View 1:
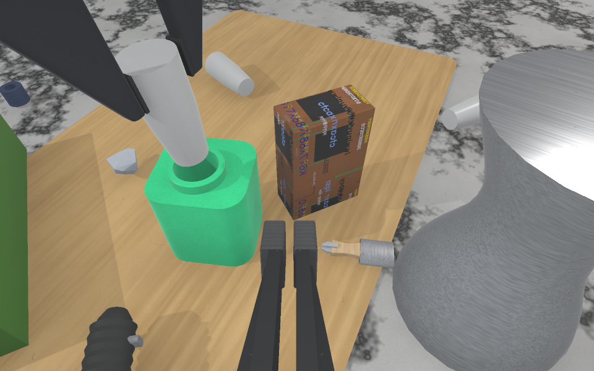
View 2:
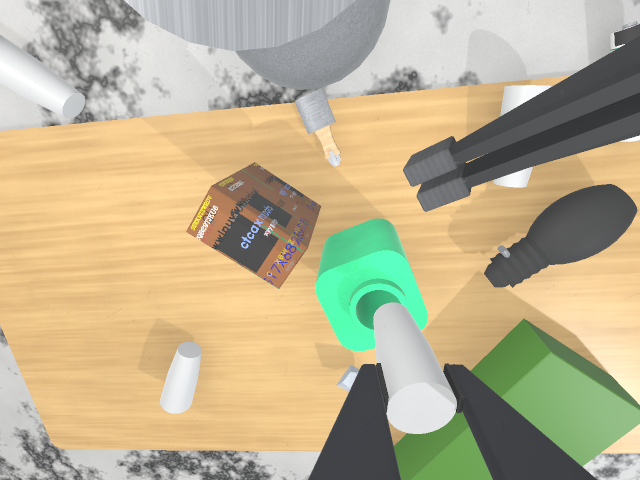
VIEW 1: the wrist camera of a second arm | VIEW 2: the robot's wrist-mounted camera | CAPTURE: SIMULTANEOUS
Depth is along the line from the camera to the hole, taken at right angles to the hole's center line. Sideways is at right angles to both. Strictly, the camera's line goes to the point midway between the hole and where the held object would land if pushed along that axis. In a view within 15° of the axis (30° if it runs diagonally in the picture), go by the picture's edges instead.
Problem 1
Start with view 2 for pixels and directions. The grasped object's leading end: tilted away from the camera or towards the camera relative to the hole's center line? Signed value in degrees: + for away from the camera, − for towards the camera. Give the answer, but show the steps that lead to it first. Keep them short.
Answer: If it were straight, the grasped object would be seen about 32° from end-on
It's seen about 37° from end-on
Its tail end leans 37 - 32 = 5° away from the camera, so its leading end points towards the camera
Answer: -5
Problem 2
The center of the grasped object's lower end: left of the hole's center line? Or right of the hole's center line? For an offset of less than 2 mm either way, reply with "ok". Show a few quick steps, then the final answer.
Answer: Leading end at (391, 317), hole at (378, 310)
Gap along the axis ≈ 12.8 mm
Pushed straight in, it lands at (388, 302)
Its miss has a component of 11.0 px right
Scale that way ≈ 2.25 px/mm
Offset = 11.0 / 2.25 = 4.9 mm
Answer: right
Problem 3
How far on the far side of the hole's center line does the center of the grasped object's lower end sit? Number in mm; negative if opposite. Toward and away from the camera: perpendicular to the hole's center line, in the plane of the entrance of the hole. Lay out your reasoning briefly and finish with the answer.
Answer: View 2: leading end at (391, 317), hole at (378, 310)
View 1: leading end at (191, 153), hole at (195, 164)
Let g be the gap along the axis, d the offset away from view 2's camera, and s the offset to the right in view 2
s ≈ 4.9 mm
In view 2 it looks 3.5 mm out along the axis: 0.51 g + 0.86 d - 0.02 s = 3.5
In view 1 it looks 5.2 mm out along the axis: 0.73 g + 0.45 d - 0.52 s = 5.2
Solving: g = 12.7 mm, d = -3.3 mm
Answer: -3.3
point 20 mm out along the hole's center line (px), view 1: (186, 131)
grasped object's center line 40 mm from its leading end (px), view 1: (152, 71)
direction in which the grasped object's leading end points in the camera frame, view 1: [0.10, 0.62, 0.78]
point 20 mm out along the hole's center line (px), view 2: (382, 336)
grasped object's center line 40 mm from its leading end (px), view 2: (416, 393)
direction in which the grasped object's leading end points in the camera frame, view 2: [-0.01, -0.40, 0.92]
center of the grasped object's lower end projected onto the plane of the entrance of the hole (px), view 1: (197, 174)
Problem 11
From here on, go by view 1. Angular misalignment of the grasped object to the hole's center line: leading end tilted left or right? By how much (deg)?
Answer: right, 7 degrees
